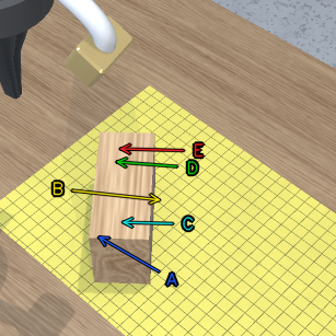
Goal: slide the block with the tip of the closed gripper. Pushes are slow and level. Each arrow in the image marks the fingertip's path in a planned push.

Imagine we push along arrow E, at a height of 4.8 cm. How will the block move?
It slides, and turns counterclockwise by about 25° (seen from above).
